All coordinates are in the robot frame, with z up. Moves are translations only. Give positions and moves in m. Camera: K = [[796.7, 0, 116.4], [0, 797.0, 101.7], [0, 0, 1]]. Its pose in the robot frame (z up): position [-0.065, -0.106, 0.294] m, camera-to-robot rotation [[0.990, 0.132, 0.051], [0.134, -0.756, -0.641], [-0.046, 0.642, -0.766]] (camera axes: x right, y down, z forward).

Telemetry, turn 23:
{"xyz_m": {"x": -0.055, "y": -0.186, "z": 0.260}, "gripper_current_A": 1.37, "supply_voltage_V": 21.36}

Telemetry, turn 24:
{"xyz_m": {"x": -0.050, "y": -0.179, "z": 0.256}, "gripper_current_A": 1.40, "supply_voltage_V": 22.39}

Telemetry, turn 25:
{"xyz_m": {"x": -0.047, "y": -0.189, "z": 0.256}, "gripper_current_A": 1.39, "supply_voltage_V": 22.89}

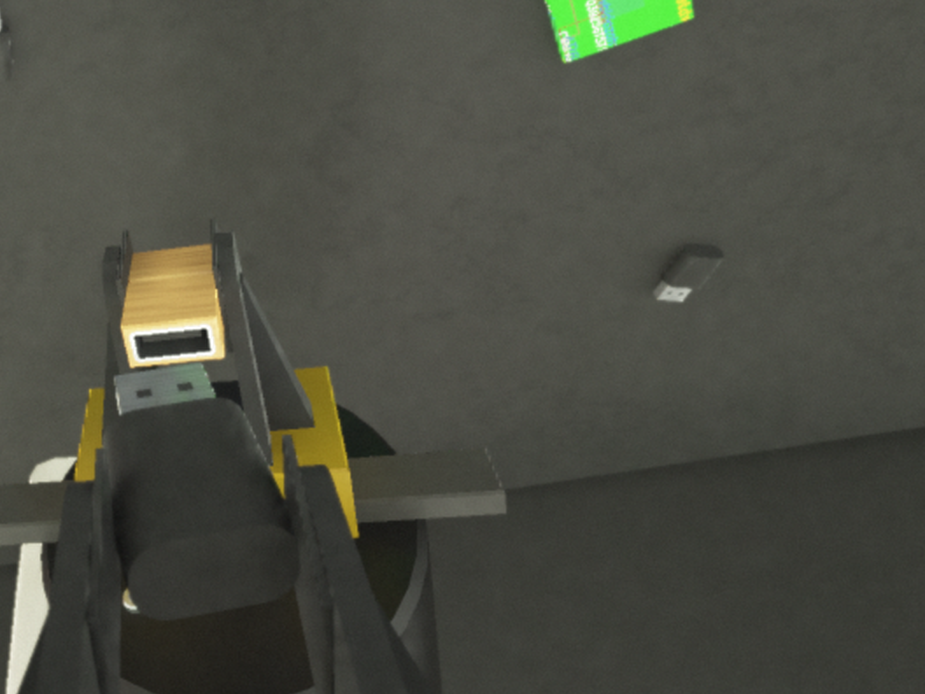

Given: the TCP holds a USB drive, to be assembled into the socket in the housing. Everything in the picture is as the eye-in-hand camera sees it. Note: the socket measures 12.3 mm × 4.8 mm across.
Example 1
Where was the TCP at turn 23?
{"x": -0.055, "y": -0.186, "z": 0.260}

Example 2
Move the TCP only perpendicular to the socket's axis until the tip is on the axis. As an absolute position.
{"x": -0.045, "y": -0.197, "z": 0.259}
